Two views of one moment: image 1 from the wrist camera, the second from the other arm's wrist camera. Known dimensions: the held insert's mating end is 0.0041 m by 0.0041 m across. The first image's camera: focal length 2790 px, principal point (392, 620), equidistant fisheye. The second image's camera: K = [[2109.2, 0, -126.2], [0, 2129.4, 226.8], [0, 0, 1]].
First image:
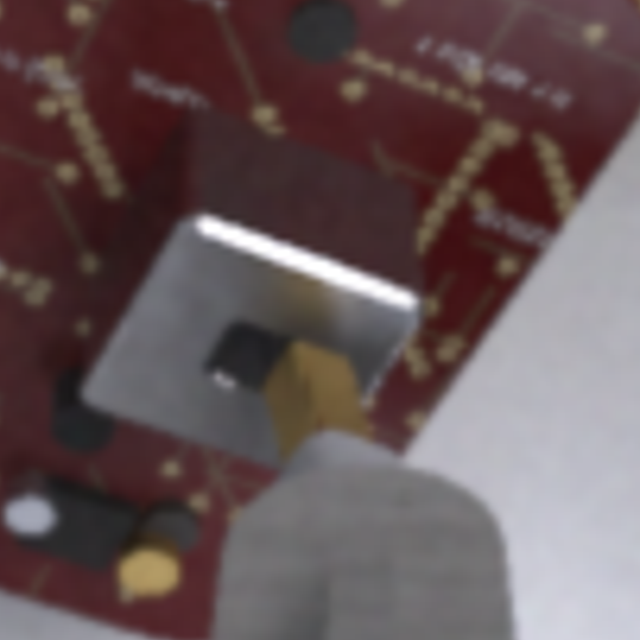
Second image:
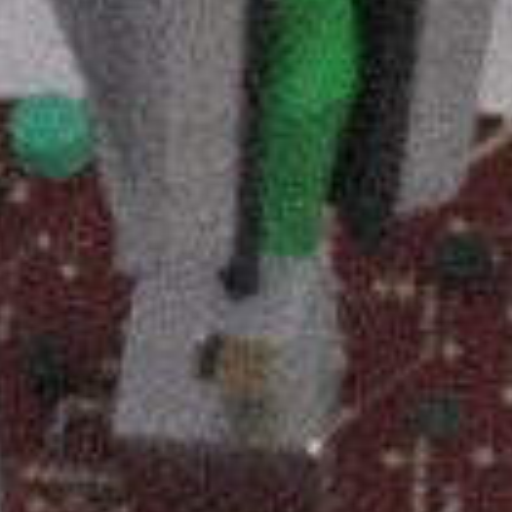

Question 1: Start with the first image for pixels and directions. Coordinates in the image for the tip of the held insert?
(306, 374)
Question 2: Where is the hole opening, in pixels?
(251, 357)
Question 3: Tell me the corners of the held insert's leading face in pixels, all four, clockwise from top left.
(292, 337), (352, 359), (318, 411), (259, 390)
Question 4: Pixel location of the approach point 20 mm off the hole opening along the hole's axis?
(253, 591)
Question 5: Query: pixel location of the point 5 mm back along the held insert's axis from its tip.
(319, 423)
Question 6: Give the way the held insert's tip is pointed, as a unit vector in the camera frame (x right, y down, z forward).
[-0.19, -0.64, 0.74]
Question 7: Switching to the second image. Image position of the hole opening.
(225, 358)
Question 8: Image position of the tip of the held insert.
(244, 371)
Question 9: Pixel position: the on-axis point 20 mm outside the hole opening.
(209, 199)
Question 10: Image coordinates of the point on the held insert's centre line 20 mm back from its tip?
(269, 234)
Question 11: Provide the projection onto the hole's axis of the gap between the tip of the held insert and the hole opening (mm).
2 mm
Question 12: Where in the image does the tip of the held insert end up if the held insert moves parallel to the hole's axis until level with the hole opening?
(246, 388)
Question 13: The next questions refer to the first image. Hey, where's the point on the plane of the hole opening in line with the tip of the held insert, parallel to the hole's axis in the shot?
(305, 350)
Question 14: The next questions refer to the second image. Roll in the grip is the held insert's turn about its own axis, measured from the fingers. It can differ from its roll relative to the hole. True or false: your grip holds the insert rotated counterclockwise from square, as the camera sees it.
False
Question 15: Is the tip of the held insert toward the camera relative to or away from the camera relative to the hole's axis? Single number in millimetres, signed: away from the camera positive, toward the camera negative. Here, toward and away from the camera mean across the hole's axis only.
-3
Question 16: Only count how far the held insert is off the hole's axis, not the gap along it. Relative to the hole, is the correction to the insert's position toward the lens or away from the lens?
Away from the lens
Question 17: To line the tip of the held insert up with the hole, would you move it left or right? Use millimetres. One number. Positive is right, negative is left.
-1
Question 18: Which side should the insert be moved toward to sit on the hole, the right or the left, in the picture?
left
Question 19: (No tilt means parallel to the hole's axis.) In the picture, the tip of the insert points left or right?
left
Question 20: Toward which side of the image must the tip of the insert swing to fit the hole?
Right
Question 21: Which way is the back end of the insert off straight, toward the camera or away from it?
Toward the camera, by 7°.
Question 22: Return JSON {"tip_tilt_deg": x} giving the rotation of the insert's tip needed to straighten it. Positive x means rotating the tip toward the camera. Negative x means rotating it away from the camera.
{"tip_tilt_deg": 7}
